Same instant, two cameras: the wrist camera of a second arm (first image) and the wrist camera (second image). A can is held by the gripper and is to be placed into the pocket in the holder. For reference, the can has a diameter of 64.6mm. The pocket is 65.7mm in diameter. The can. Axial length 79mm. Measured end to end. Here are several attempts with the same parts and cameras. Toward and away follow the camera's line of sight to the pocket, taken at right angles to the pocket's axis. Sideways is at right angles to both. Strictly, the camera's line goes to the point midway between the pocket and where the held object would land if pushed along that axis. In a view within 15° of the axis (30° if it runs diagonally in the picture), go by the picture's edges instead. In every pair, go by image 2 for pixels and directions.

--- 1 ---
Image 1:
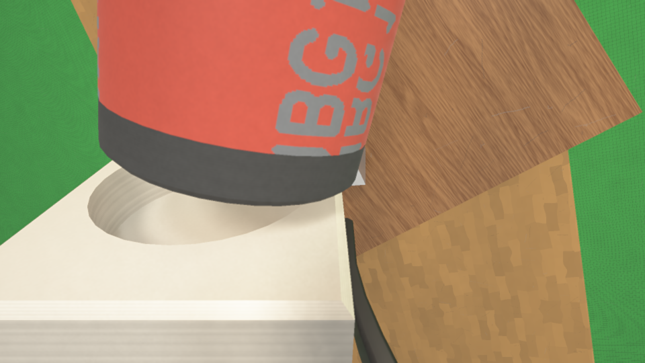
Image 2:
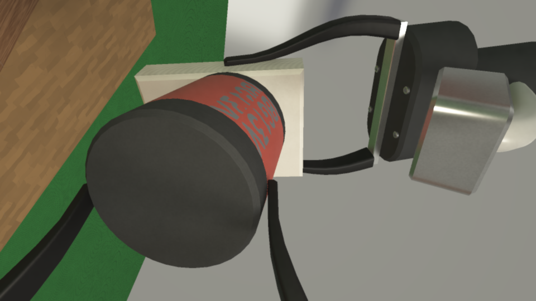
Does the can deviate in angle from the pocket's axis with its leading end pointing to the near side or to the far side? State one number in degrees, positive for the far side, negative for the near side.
+10
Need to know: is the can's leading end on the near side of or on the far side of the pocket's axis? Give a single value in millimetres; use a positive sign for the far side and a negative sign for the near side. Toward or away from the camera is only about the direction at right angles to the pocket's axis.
-13.9

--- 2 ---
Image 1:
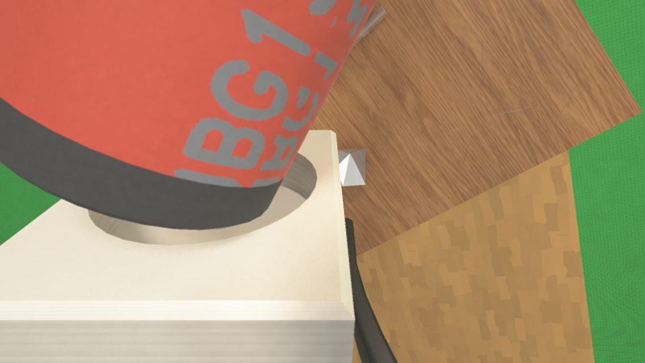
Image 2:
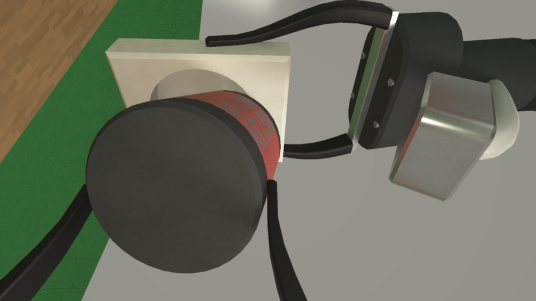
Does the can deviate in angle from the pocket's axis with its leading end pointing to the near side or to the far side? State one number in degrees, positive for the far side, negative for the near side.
+26
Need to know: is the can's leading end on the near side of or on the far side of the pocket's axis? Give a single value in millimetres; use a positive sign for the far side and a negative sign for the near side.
+4.2

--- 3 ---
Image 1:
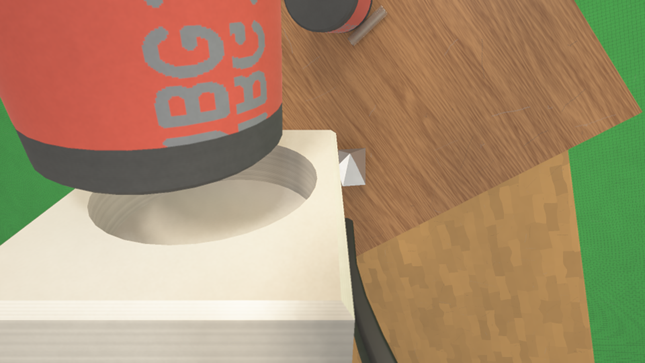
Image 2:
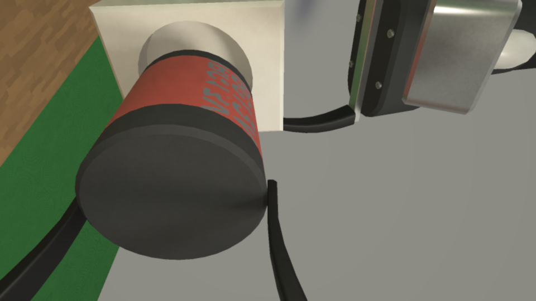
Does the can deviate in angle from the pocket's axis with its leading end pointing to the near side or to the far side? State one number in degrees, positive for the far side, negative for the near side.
+4
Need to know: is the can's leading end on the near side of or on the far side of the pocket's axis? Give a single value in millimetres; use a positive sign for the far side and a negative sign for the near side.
+8.4

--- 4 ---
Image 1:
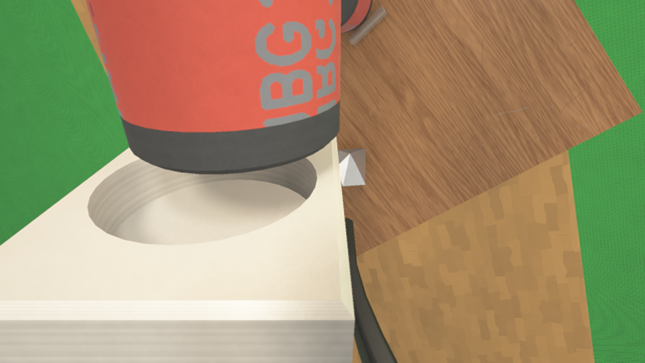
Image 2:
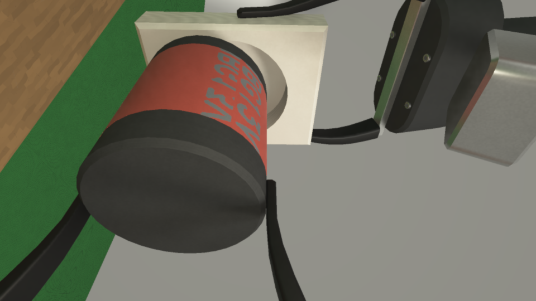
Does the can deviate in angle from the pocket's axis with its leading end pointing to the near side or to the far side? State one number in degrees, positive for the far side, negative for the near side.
-1
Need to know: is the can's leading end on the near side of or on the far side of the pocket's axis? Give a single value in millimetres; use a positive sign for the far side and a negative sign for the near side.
-4.1

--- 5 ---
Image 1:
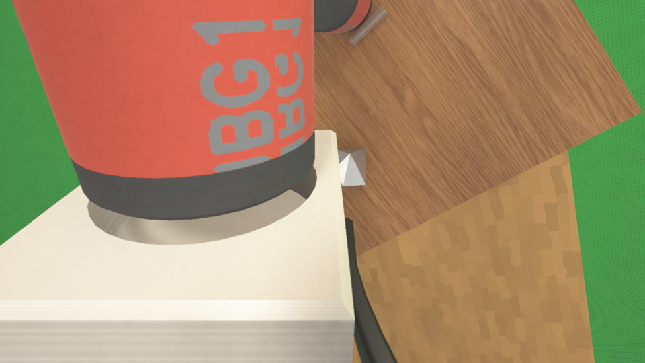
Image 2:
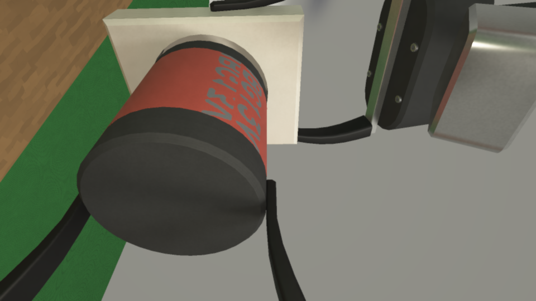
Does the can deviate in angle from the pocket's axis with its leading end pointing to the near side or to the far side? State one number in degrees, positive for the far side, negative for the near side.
0
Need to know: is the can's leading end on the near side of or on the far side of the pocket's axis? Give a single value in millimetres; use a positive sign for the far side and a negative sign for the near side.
0.0

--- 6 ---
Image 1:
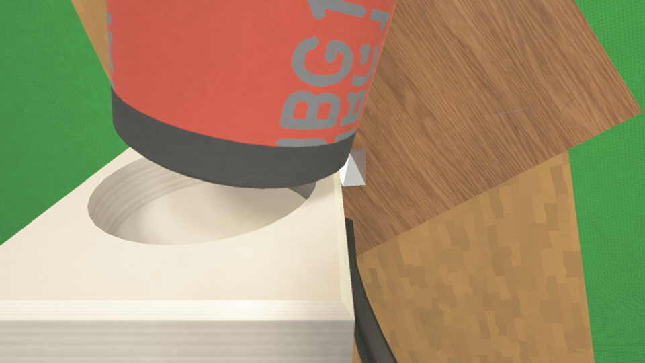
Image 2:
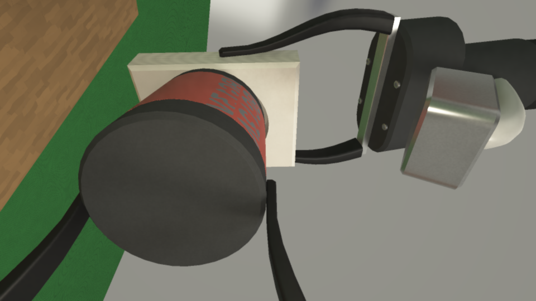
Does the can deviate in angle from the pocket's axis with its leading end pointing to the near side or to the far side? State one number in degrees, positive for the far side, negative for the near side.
+13
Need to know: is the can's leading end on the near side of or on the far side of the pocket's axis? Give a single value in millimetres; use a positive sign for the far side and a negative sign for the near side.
-9.4
